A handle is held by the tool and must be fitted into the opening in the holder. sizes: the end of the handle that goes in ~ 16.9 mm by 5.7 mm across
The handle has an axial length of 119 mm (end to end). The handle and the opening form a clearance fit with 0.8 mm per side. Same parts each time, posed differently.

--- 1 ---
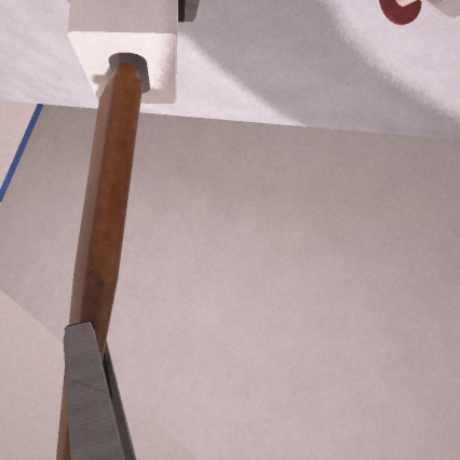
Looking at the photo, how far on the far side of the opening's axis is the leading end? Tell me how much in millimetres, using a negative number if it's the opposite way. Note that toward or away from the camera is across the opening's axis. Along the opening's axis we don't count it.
-2.0
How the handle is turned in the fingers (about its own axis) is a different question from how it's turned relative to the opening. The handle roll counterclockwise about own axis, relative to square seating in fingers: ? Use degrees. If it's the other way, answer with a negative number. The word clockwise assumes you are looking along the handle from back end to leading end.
-15
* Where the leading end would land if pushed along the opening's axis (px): (122, 70)

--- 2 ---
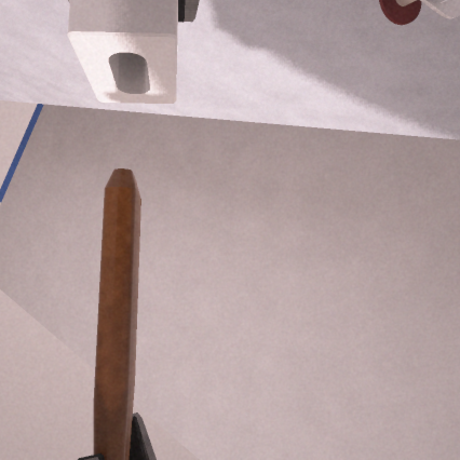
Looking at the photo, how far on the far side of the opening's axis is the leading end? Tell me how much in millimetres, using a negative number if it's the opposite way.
-0.5
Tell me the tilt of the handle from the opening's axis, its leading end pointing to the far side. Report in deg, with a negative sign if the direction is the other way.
0
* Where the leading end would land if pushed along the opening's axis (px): (129, 74)

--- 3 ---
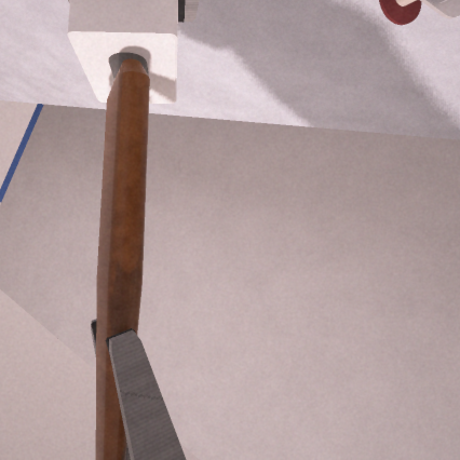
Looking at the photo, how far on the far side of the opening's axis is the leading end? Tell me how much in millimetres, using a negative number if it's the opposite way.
-4.8
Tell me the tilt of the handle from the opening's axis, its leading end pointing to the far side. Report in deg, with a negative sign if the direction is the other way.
0
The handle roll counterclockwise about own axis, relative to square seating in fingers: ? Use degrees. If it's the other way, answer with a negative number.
0
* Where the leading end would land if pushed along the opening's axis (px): (128, 63)
